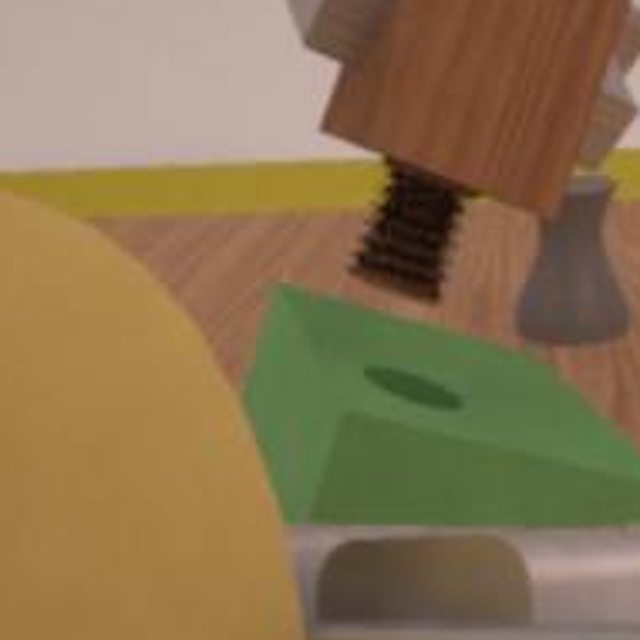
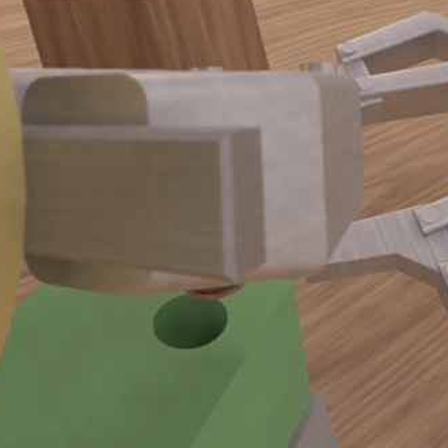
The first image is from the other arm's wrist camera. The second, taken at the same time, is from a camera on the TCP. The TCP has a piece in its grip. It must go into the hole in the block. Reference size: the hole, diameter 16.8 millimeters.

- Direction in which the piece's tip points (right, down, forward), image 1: [-0.35, 0.91, 0.22]
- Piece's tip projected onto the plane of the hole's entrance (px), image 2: (226, 329)

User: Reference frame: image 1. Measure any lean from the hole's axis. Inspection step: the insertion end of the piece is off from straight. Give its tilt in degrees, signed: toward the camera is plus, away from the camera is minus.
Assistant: 5°

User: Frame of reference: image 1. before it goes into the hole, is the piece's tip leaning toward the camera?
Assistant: yes

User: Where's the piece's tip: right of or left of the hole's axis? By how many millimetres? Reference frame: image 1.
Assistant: 8.2 mm left

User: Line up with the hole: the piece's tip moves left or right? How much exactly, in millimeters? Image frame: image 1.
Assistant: 8.2 mm right
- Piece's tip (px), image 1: (392, 288)
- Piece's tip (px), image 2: (215, 273)
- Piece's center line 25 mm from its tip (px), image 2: (186, 171)

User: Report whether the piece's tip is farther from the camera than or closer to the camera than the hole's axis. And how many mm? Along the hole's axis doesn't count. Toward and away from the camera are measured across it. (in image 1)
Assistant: 3.3 mm closer

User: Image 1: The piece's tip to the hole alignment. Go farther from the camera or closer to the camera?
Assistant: Farther
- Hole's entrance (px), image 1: (414, 388)
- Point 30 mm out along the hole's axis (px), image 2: (165, 202)
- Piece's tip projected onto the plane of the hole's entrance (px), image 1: (363, 376)
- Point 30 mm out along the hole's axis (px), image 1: (477, 206)
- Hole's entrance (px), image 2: (189, 319)
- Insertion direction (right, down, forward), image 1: [-0.34, 0.89, 0.30]
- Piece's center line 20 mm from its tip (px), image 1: (437, 160)
